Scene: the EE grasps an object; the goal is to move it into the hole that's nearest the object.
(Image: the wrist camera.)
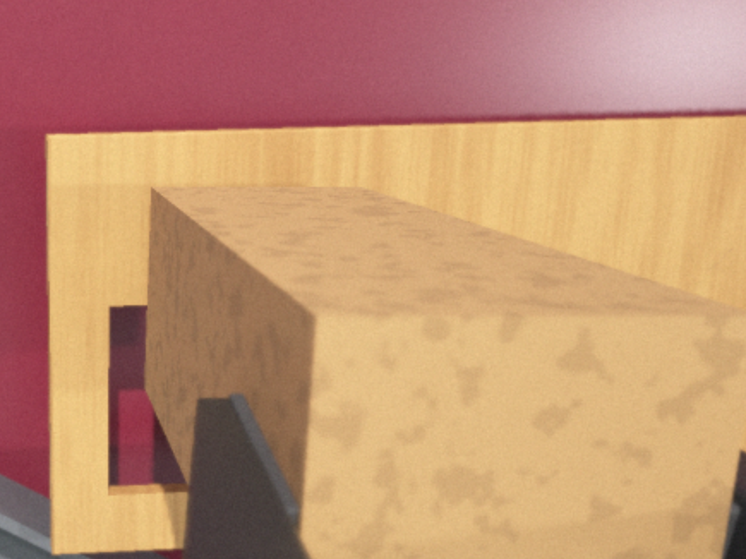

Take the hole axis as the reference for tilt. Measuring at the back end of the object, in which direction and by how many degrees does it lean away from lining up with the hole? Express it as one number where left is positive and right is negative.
+3°
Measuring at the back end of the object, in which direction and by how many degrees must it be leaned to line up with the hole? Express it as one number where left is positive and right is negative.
-3°
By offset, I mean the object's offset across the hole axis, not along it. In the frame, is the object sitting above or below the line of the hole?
Above
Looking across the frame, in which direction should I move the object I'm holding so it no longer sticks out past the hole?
To the left.
